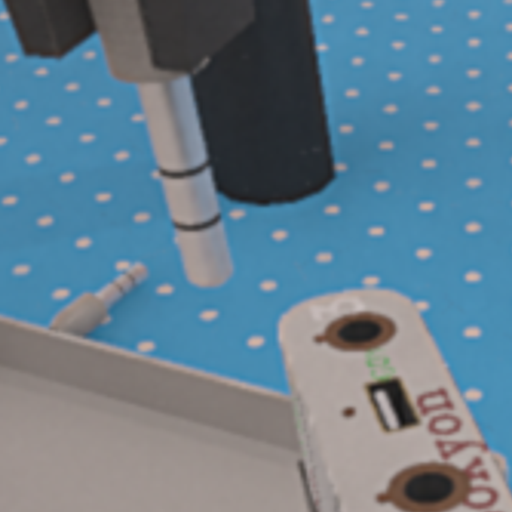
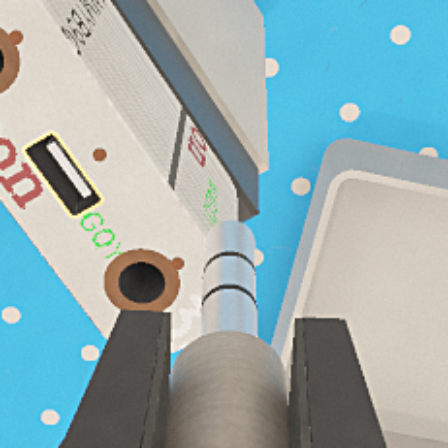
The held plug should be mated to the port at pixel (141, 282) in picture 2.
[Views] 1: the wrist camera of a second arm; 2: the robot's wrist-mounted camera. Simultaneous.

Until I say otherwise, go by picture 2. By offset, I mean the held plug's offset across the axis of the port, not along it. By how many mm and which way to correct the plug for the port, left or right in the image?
11 mm left
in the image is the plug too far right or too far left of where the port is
too far right
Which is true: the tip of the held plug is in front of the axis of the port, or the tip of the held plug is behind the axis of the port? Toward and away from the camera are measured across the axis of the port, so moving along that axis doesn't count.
in front
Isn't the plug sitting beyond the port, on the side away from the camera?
No
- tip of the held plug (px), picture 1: x=211, y=279
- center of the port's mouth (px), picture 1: x=360, y=331
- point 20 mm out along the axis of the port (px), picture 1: x=342, y=214
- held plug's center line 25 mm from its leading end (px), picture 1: x=167, y=104
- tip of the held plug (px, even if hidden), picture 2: x=230, y=238
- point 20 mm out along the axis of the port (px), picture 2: x=126, y=362
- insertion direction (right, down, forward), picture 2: [-0.02, -0.30, 0.95]
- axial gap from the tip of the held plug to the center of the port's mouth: 18 mm
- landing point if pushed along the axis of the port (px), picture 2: x=232, y=180
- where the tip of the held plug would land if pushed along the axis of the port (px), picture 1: x=236, y=383
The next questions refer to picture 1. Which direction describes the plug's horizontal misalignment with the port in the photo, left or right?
Left
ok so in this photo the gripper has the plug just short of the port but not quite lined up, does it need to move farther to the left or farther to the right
farther to the right
